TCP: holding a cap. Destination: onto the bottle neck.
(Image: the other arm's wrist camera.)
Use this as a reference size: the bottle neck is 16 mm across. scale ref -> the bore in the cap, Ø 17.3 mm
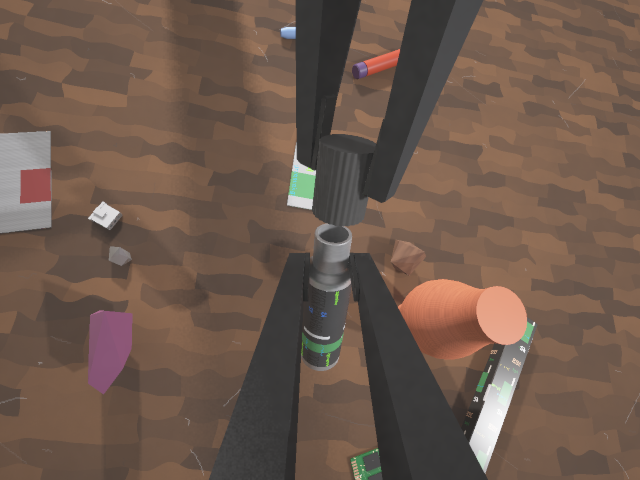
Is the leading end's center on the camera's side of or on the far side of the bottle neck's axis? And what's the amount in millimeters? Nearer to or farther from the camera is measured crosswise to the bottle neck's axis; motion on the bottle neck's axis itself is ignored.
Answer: camera's side, 0.6 mm

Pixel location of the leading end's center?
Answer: (338, 212)

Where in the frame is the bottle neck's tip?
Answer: (333, 233)

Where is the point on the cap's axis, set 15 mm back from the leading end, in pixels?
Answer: (343, 177)

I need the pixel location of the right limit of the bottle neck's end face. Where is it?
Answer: (352, 235)

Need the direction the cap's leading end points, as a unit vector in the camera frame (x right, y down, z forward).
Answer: [-0.11, 0.83, 0.55]

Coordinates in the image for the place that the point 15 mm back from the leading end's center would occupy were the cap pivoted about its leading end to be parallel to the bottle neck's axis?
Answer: (342, 178)

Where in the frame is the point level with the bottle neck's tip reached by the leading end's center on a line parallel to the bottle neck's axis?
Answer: (335, 234)

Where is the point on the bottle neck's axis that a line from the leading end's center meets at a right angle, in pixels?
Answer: (336, 211)
